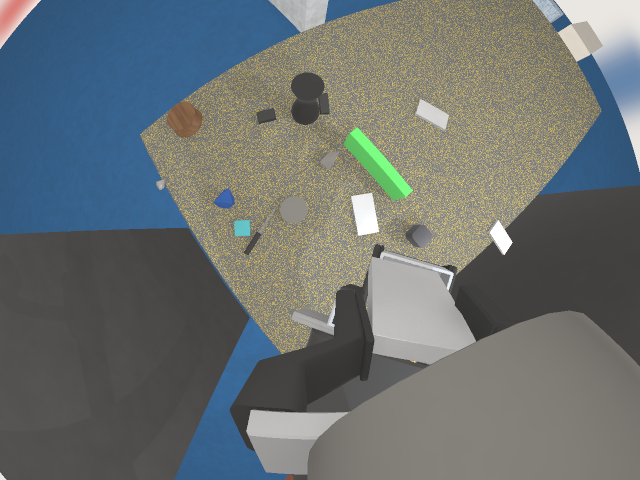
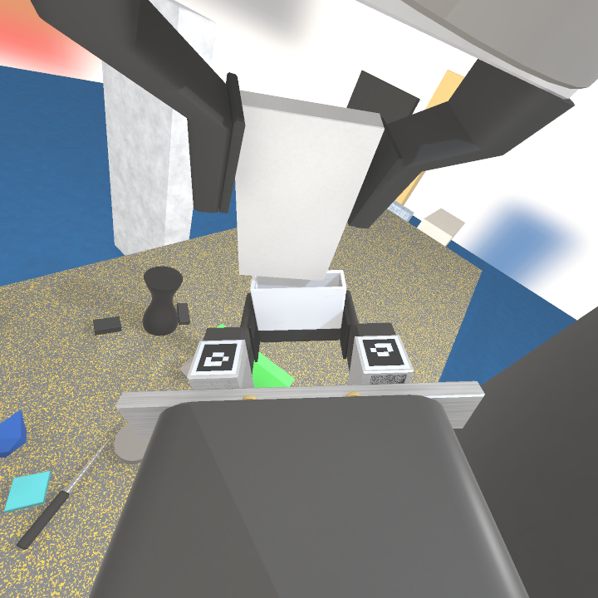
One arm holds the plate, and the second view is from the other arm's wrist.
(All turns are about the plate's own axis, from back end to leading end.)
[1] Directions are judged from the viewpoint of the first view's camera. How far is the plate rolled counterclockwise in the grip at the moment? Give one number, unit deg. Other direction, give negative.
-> -11
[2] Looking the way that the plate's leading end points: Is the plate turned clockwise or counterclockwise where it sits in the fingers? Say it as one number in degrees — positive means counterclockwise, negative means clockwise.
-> -11
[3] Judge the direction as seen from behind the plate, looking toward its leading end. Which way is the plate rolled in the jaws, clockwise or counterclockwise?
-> Clockwise
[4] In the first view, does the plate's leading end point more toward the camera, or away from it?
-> Away
